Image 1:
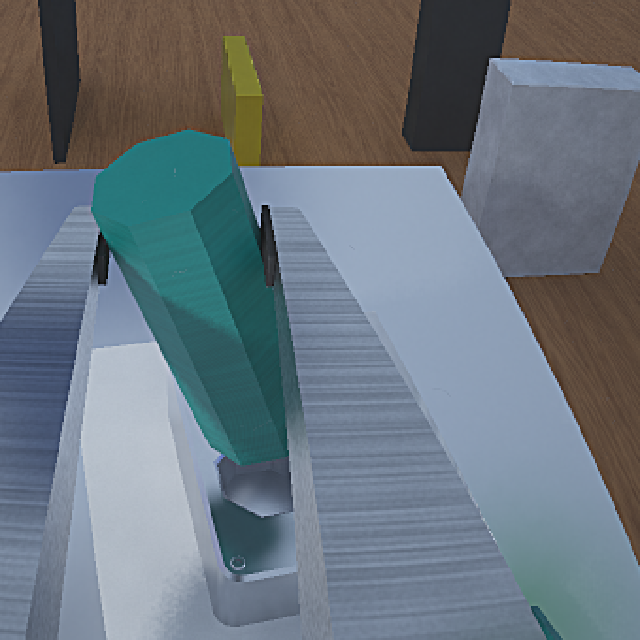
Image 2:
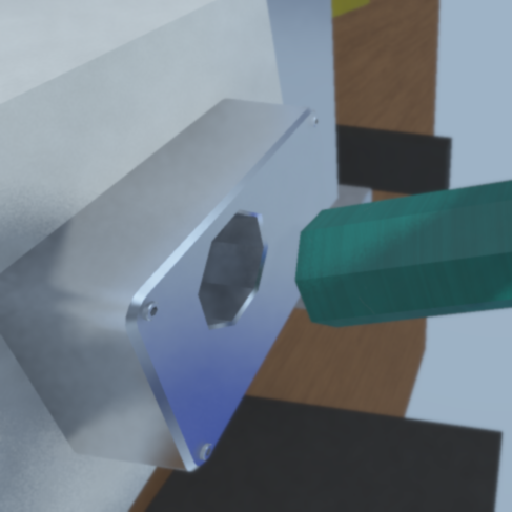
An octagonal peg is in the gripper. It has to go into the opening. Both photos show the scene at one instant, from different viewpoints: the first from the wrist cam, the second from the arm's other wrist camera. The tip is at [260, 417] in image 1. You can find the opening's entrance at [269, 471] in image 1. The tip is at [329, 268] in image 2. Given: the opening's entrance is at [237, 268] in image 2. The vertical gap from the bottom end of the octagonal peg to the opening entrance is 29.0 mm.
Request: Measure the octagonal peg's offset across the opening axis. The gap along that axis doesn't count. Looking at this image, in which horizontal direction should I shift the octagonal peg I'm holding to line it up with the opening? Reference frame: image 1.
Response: To the right.
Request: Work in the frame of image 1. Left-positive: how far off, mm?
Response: 5 mm
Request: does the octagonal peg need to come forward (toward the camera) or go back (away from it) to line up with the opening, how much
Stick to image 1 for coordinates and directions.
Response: back, 3 mm
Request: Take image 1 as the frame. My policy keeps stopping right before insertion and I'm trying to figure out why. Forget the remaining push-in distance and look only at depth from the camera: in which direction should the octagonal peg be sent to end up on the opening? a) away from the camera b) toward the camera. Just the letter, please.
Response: a
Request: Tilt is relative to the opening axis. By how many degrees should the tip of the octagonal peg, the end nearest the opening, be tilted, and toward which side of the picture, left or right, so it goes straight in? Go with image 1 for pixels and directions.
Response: 17° to the left
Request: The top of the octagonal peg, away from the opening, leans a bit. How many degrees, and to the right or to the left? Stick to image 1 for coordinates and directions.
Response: 17° to the left
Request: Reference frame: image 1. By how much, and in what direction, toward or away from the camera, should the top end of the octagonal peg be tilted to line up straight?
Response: 6° away from the camera
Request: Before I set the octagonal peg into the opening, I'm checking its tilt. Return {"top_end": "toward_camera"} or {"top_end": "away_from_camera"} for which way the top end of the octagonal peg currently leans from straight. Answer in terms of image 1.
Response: {"top_end": "toward_camera"}
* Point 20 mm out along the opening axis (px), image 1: [275, 432]
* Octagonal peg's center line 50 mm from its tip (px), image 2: [496, 245]
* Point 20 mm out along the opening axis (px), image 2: [302, 276]
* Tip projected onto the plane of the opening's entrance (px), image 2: [232, 255]
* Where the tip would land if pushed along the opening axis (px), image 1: [253, 475]
